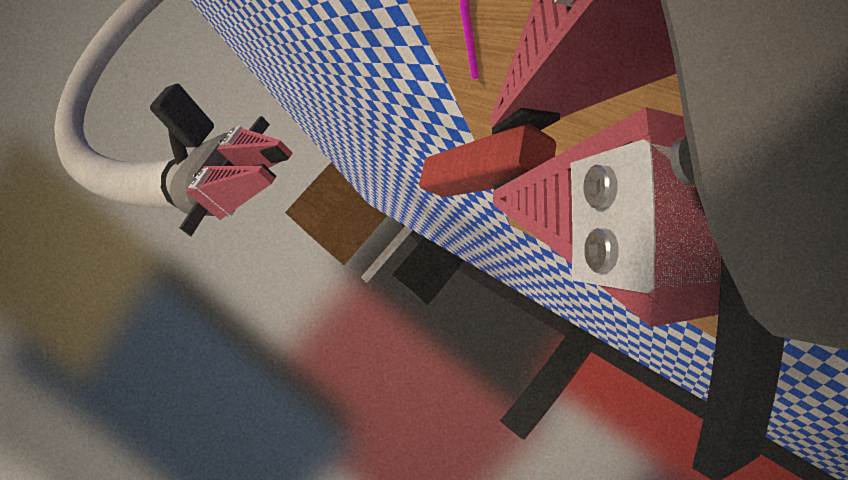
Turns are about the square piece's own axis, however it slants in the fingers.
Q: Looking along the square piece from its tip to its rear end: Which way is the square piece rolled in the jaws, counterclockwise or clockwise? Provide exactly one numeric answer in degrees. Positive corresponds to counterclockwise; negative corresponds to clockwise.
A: +16
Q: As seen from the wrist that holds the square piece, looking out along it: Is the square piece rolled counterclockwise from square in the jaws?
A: No
